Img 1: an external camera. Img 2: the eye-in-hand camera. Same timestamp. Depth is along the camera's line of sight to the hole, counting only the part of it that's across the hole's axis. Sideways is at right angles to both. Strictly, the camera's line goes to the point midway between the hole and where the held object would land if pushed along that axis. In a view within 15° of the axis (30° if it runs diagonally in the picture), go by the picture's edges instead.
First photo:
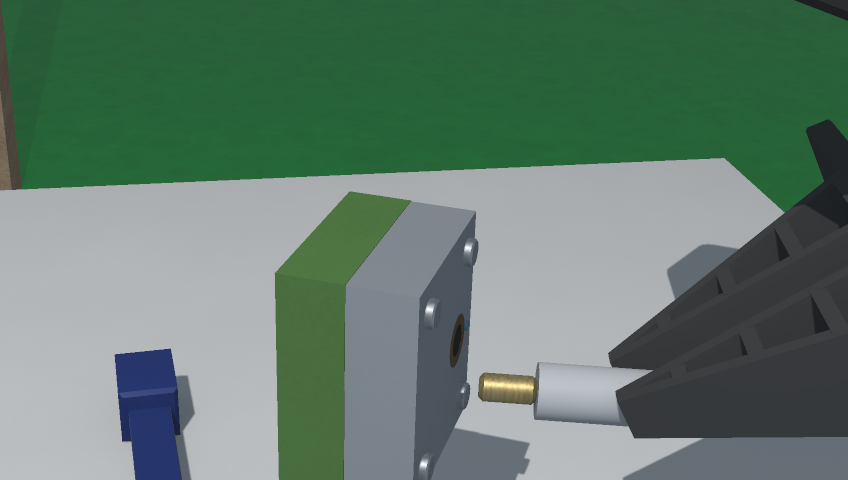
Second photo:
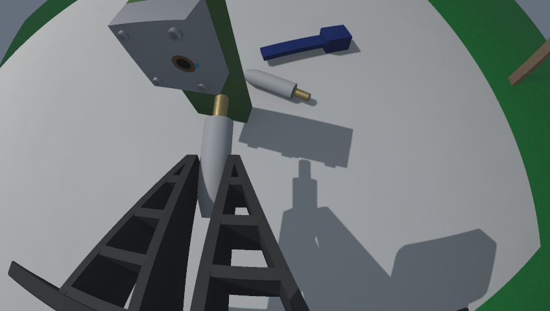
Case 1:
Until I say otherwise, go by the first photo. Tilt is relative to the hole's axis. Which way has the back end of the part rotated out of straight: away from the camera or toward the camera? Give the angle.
Away from the camera, 13°
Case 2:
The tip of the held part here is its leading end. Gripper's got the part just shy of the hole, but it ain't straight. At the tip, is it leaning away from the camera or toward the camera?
Toward
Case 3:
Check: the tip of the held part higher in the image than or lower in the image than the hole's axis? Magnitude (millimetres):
lower, 7.6 mm
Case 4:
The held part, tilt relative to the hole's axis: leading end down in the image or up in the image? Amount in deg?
down, 6 degrees
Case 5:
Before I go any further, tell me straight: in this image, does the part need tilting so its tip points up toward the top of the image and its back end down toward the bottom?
Yes
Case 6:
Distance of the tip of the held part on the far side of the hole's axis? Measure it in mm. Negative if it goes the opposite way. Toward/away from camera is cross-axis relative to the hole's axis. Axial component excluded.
18.8
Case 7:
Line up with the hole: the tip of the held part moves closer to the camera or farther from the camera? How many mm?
closer, 18.8 mm
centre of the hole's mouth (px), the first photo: [457, 340]
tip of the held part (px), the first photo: [478, 386]
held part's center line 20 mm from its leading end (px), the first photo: [583, 394]
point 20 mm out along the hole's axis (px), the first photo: [568, 360]
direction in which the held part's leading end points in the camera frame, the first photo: [-1.00, -0.07, 0.02]
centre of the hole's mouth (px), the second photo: [183, 64]
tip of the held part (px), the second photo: [222, 96]
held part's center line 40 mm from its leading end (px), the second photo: [212, 200]
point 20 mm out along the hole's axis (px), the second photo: [159, 112]
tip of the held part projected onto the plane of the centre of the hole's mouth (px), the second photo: [223, 92]
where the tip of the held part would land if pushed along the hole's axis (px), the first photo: [469, 384]
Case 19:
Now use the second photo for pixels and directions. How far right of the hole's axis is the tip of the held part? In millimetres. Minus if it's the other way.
18.8
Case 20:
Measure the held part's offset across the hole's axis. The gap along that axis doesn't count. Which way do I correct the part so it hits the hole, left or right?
left
